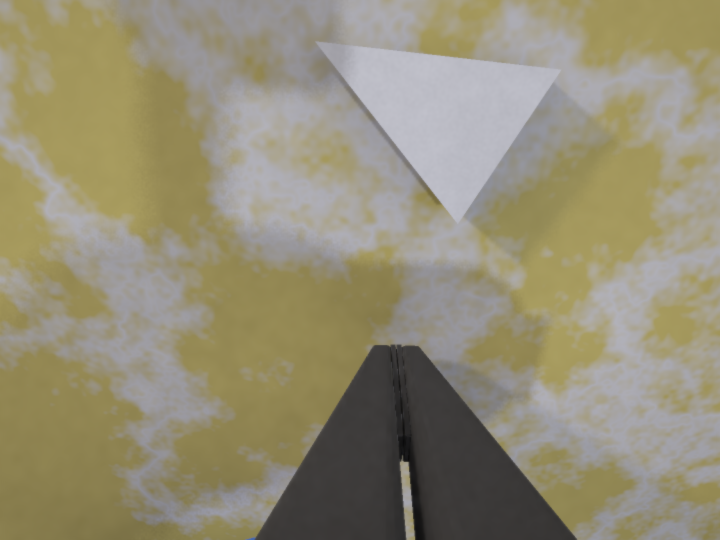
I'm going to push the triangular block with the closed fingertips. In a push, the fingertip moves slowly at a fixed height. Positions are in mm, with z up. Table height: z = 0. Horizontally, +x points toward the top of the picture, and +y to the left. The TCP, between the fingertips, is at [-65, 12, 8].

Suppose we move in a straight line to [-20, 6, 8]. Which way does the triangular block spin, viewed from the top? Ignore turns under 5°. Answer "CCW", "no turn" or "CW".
CCW

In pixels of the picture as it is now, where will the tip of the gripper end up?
[433, 169]

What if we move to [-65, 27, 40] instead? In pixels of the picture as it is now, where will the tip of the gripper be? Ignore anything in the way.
[318, 464]
